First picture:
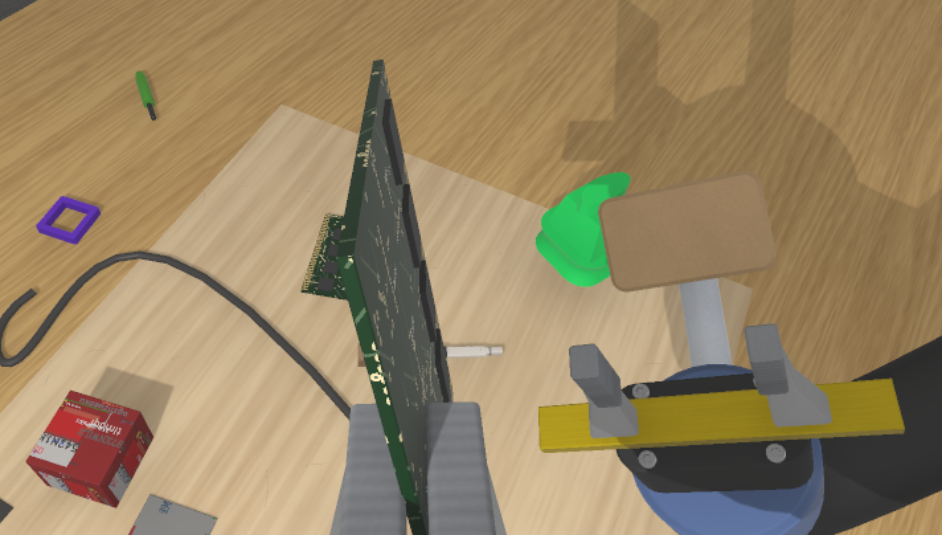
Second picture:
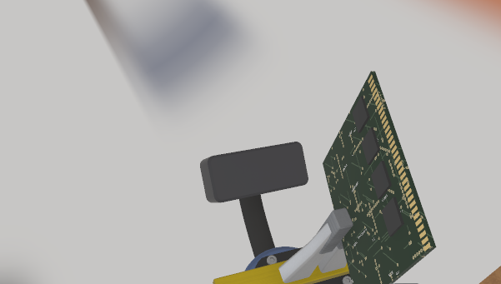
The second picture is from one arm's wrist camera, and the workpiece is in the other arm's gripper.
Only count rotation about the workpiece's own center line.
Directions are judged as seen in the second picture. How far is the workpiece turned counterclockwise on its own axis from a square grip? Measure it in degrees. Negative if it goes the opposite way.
-9.8

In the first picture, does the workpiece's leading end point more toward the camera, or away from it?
Away

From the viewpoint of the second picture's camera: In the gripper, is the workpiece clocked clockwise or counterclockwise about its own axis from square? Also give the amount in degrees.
Clockwise, 9.8°

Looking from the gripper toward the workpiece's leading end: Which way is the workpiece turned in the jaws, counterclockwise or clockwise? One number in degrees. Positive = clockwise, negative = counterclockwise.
-9.8
